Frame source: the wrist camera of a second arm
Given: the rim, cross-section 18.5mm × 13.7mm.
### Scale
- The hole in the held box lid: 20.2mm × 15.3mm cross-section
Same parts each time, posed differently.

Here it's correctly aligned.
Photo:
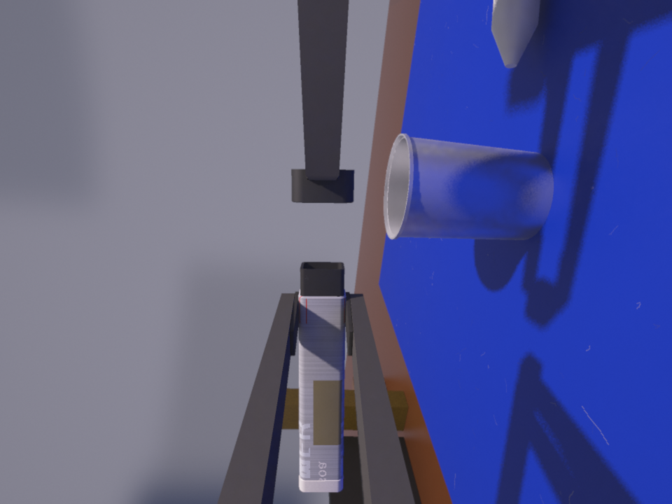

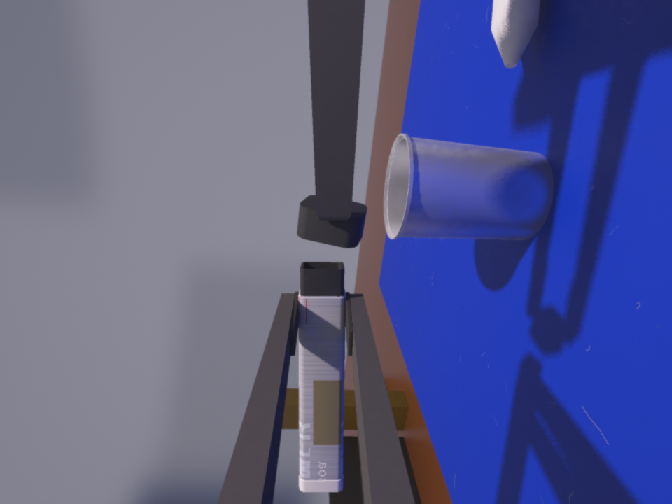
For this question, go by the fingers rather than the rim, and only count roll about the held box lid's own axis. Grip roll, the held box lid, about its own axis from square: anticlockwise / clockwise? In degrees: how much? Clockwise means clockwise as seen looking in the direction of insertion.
13° clockwise

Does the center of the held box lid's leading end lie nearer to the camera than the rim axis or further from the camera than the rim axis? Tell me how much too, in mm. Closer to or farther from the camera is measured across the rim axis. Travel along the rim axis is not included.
5.8 mm nearer

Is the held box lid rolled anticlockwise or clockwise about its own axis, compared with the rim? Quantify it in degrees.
14° clockwise

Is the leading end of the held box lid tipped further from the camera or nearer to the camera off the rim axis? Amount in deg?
13° further

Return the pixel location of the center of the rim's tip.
(322, 265)

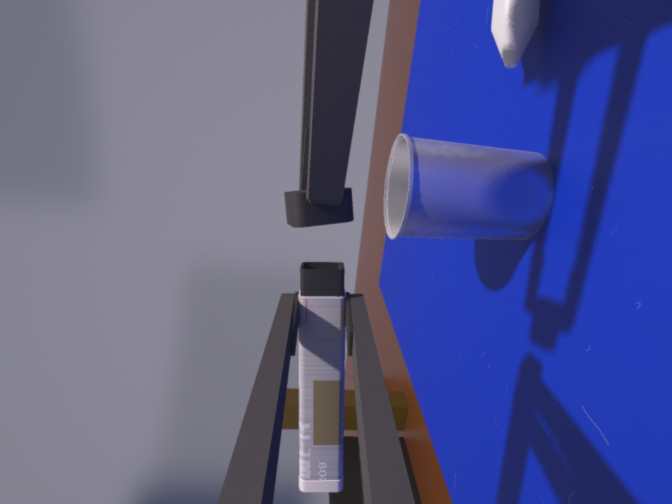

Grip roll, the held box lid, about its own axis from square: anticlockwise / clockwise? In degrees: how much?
7° anticlockwise

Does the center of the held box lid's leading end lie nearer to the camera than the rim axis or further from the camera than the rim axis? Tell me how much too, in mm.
6.2 mm nearer

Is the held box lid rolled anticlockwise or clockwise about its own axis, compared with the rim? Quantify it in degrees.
16° anticlockwise

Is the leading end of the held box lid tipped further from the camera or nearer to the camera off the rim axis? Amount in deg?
0°

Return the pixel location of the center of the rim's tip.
(322, 265)

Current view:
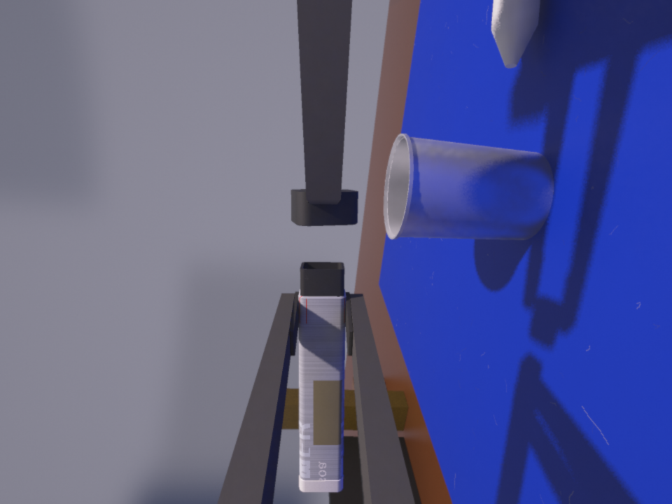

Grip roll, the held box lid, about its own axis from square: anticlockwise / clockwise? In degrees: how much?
15° anticlockwise

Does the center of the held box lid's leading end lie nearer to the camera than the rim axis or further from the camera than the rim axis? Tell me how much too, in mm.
4.8 mm nearer

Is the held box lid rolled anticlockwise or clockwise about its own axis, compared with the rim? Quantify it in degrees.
15° anticlockwise

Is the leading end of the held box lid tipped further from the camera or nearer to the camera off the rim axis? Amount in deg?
0°

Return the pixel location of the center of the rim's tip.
(322, 265)

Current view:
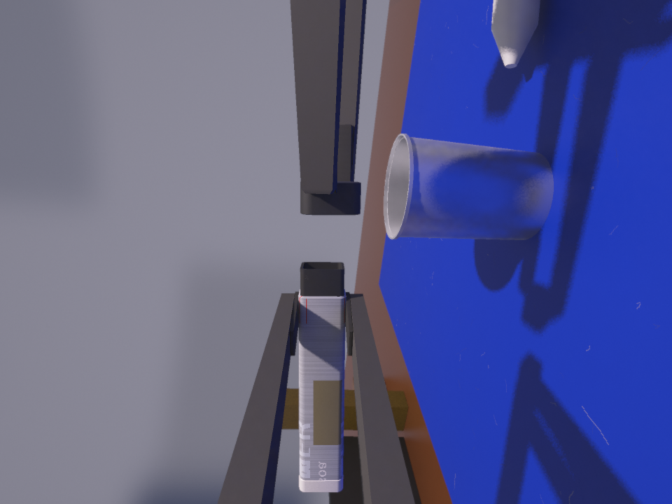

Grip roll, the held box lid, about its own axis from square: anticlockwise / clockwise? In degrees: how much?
18° anticlockwise

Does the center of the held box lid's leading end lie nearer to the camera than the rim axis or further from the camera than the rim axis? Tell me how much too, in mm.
3.9 mm further

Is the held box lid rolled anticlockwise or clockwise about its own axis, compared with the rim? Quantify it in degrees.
2° anticlockwise

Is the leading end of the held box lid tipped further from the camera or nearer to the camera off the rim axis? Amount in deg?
0°

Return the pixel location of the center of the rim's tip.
(322, 265)

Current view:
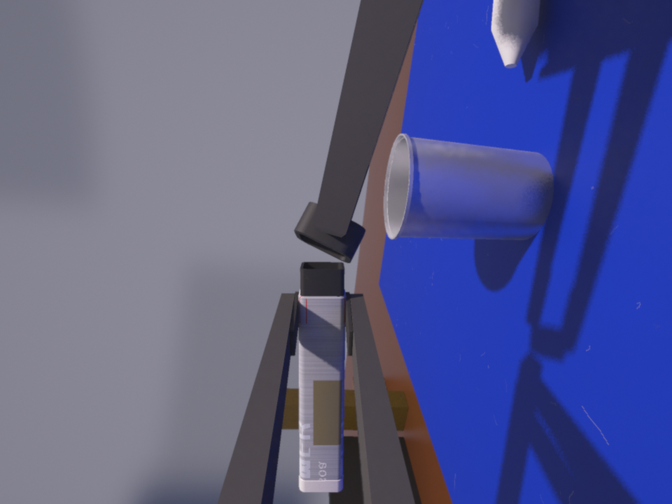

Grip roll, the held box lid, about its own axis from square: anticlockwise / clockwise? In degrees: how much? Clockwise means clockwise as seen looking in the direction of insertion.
4° clockwise

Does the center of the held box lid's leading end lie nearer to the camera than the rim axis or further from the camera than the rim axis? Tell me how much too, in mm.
10.1 mm nearer

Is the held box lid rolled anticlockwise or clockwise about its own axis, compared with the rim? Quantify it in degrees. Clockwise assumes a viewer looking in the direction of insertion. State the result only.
6° clockwise

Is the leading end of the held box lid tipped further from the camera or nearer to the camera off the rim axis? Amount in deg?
20° nearer

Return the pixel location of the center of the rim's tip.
(322, 265)
